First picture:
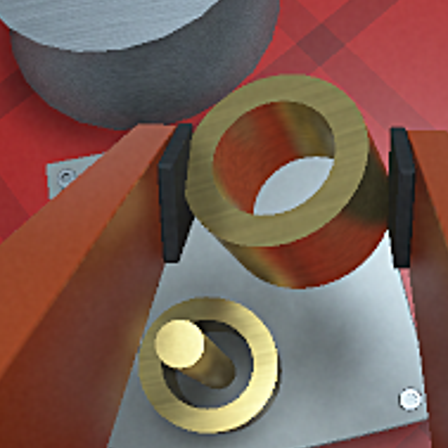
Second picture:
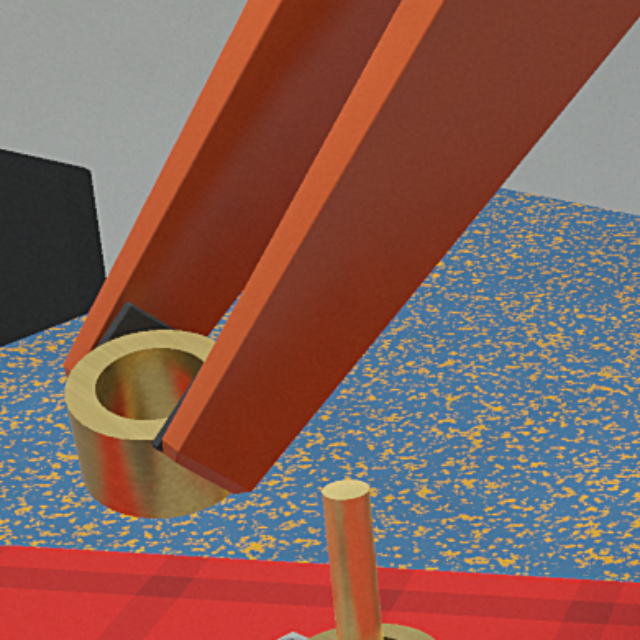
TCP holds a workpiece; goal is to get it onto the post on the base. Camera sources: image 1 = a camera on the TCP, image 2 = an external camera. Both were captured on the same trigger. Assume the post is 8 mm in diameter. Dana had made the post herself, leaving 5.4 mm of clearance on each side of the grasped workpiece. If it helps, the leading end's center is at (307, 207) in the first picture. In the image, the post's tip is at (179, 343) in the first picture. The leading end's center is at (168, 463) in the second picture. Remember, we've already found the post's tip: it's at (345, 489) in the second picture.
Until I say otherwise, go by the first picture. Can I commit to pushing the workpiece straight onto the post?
Not yet. Tilt the workpiece's tail end 16° to the right and 9° toward the bottom of the picture, pivoting on its leading end. Shift the workpiece 21 mm to the left and 22 mm toward the bottom of the picture. Then guide it straight on.
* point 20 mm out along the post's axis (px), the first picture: (156, 326)
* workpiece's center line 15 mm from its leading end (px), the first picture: (278, 165)
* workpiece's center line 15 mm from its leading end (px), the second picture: (156, 397)
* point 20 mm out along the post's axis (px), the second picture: (335, 382)
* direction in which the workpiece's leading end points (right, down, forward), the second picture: [-0.07, 0.74, 0.67]
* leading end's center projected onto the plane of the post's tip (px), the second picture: (171, 486)
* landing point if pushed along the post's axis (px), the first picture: (308, 215)
